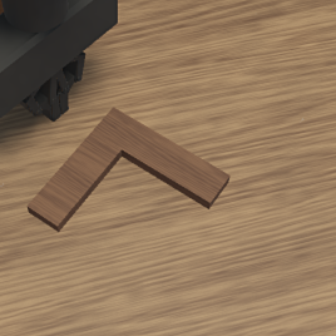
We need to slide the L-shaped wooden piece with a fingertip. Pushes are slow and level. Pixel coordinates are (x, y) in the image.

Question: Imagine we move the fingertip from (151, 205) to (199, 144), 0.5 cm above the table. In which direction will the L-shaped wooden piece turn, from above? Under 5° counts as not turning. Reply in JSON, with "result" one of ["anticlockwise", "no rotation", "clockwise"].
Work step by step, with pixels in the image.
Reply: In the image, it goes mostly up.
The center of mass is at (124, 166).
The push's line passes right of the center of mass.
Pushing up, right of the center of mass, turns it counterclockwise.
Answer: {"result": "anticlockwise"}
